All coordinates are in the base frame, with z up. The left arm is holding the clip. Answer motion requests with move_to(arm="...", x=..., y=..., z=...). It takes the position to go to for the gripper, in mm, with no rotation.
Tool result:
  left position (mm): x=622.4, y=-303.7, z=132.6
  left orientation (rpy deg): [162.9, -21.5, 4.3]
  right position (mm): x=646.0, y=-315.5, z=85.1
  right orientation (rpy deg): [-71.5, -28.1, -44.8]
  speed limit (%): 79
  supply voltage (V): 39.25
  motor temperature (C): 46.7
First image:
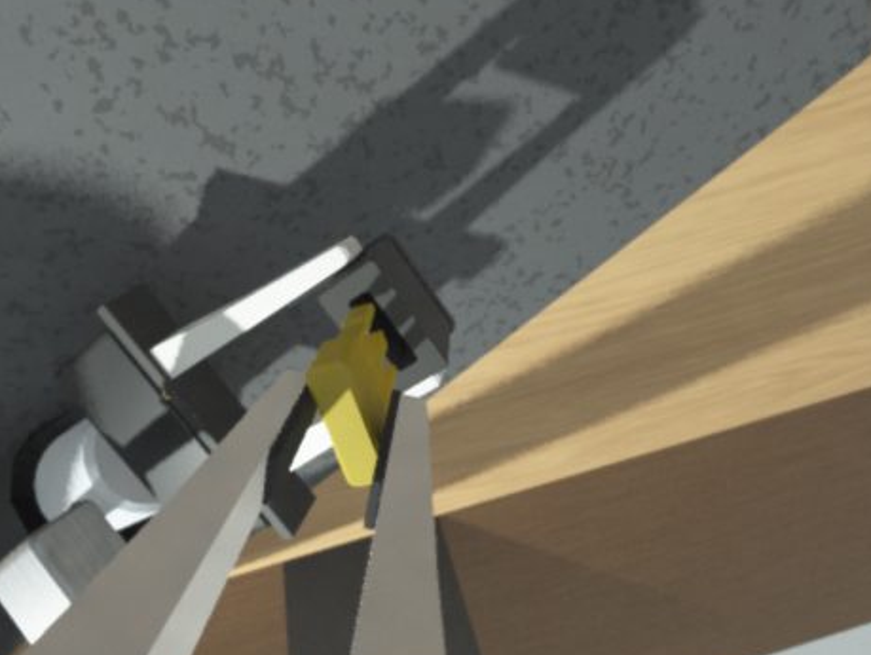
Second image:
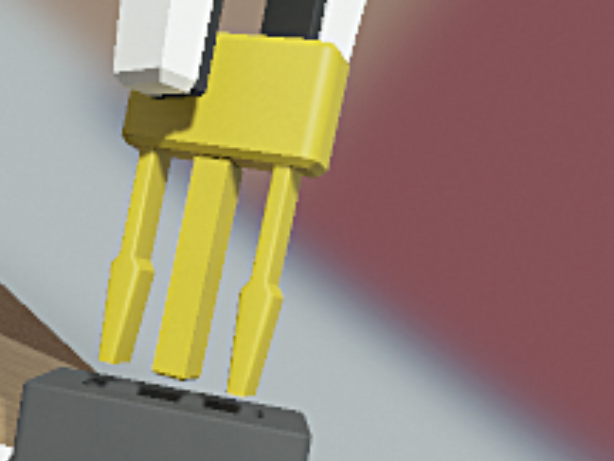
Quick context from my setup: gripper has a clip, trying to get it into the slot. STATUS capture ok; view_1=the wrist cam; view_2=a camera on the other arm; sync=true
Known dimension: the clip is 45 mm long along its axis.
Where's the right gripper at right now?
x=646.0, y=-315.5, z=85.1
